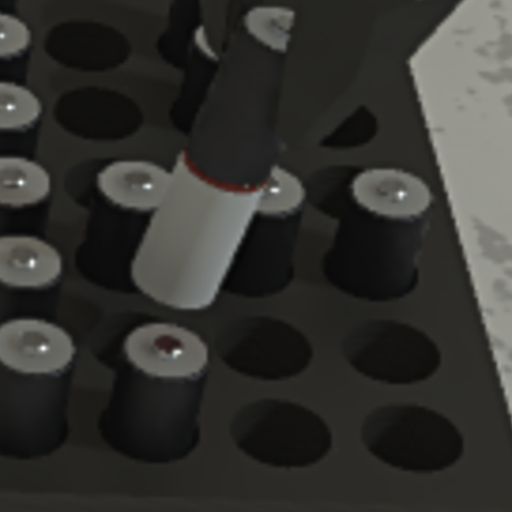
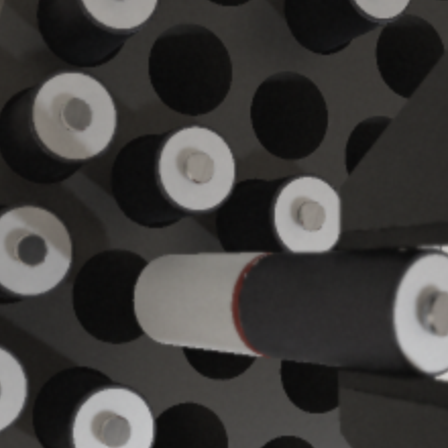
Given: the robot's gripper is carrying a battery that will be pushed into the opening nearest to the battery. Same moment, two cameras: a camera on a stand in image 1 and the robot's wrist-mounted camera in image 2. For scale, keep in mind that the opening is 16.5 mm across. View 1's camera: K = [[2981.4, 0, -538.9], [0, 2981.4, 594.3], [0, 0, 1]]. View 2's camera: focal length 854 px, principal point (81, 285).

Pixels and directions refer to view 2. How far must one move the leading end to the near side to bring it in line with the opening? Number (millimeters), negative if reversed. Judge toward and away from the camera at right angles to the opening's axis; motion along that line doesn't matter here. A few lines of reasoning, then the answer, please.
View 2: leading end at (169, 299), opening at (117, 296)
View 1: leading end at (171, 283), opening at (135, 343)
Let g be the gap along the axis, d the offset away from view 2's camera, and s the offset downward in view 2
s ≈ 0.2 mm
In view 2 it looks 8.4 mm out along the axis: 0.35 g + 0.94 d = 8.4
In view 1 it looks 10.8 mm out along the axis: 0.77 g + 0.33 d - 0.55 s = 10.8
Solving: g = 12.3 mm, d = 4.4 mm
So: 4.4
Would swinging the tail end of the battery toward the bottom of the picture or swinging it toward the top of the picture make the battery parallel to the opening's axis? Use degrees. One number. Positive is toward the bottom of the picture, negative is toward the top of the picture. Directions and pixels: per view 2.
-1
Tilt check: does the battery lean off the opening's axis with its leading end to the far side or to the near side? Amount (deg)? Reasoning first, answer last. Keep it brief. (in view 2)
If it were straight, the battery would be seen about 24° from end-on
It's seen about 35° from end-on
Its tail end leans 35 - 24 = 11° to the far side, so its leading end points to the near side
So: Near side, 11 deg
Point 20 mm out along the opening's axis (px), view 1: (154, 250)
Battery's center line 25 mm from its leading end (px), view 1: (226, 161)
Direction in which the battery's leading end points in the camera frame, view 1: [-0.19, 0.71, 0.68]
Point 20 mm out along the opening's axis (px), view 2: (164, 298)
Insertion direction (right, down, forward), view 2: [-0.31, 0.00, 0.95]
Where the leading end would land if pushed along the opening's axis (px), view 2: (140, 298)
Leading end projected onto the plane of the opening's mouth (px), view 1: (159, 339)
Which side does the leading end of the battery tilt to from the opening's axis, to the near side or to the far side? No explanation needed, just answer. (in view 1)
Near side
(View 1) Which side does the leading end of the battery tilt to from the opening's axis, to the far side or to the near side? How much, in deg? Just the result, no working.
Near side, 5 deg
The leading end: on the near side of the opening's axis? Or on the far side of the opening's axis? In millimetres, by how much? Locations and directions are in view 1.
Far side, 2.1 mm
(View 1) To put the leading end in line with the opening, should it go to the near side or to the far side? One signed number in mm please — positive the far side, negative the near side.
-2.1
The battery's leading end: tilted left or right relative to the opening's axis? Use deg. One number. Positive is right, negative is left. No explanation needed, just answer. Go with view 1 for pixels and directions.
-10
